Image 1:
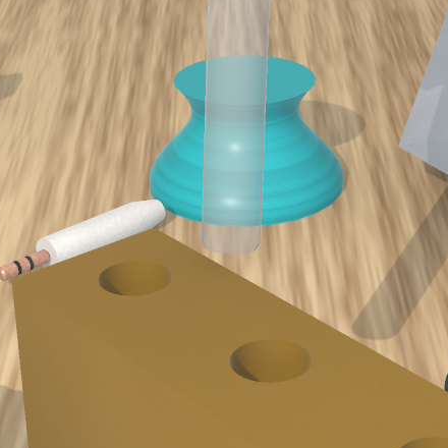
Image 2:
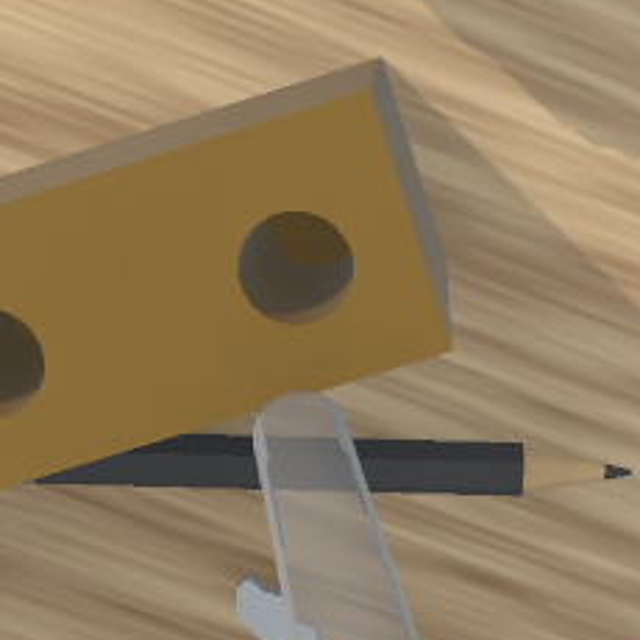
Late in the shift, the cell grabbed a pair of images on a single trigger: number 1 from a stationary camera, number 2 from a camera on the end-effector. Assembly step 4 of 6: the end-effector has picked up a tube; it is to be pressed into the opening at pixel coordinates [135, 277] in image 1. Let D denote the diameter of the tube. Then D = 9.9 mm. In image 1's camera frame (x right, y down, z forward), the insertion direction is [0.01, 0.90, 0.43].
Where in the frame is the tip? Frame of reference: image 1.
[230, 246]
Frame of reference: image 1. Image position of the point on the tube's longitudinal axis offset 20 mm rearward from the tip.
[234, 129]
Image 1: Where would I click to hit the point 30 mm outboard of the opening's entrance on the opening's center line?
[125, 107]
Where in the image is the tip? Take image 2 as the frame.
[299, 431]
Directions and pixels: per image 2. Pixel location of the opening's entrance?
[295, 268]
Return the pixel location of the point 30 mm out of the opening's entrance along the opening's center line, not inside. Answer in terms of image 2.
[270, 331]
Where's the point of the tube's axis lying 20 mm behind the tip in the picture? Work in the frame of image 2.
[320, 514]
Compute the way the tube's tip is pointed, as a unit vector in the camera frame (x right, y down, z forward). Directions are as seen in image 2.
[-0.18, -0.31, 0.93]
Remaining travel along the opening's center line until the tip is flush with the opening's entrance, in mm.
2.0 mm
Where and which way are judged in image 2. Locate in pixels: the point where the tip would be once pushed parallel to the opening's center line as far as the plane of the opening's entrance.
[300, 425]
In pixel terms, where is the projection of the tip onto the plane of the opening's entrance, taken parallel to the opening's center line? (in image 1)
[231, 257]
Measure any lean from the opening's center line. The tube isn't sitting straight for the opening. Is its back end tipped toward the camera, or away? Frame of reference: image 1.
Away
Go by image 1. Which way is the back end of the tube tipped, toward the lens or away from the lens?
Away from the lens
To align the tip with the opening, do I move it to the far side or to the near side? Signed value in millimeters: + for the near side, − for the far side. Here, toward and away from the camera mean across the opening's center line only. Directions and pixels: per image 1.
5.8
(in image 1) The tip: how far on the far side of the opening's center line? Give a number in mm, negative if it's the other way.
5.8
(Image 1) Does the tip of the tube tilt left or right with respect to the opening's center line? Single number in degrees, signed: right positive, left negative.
-4
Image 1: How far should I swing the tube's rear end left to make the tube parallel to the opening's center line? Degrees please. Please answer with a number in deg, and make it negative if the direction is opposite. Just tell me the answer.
4
